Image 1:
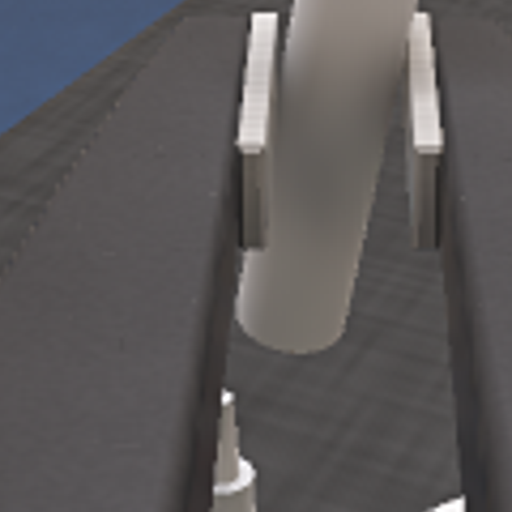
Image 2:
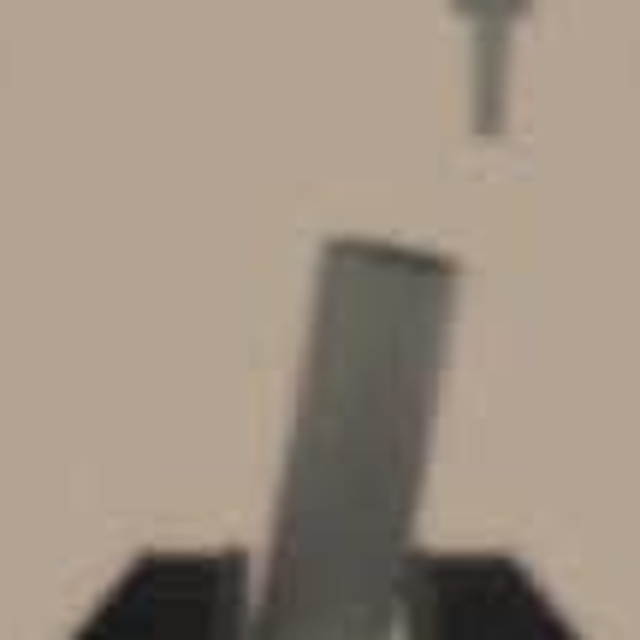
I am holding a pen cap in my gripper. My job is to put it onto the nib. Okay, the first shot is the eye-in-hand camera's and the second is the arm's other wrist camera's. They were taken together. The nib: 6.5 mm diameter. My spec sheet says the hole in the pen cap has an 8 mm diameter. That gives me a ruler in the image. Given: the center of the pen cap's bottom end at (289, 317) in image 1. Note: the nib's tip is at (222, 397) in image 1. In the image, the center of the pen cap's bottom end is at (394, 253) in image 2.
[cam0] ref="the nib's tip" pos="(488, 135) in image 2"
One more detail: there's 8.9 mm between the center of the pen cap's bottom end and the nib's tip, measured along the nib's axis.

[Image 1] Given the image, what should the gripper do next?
Tilt the pen cap's tail end 9° left and 8° to the far side, pivoting on its leading end. Move the pen cap 6.6 mm left. Then slide it straight on.
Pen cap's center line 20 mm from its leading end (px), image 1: (324, 148)
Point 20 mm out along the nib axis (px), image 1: (219, 215)
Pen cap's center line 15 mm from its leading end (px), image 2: (357, 449)
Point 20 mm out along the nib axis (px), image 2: (480, 398)
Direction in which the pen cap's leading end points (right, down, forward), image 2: [0.17, -0.97, -0.19]
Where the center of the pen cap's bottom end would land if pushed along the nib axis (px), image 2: (396, 134)
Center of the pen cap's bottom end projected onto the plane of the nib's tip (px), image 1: (290, 396)
